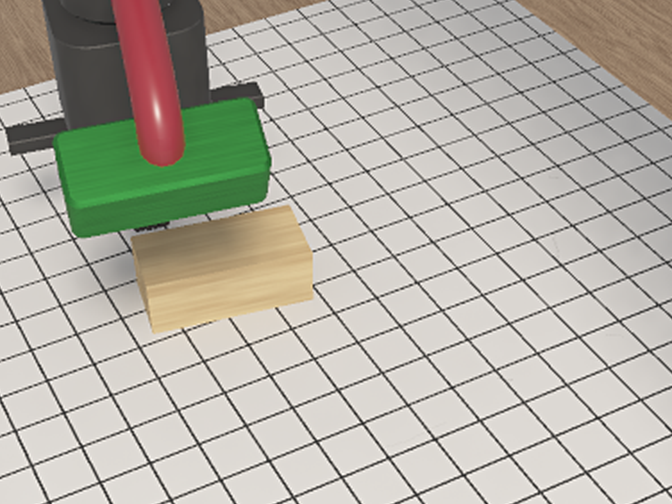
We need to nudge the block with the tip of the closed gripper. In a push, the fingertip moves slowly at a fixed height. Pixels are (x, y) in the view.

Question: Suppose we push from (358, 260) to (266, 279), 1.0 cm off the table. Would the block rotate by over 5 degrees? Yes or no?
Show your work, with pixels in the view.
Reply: In the view, it goes mostly left.
The center of mass is at (222, 268).
The push's line passes below the center of mass.
Pushing left, below the center of mass, turns it clockwise.
Answer: Yes
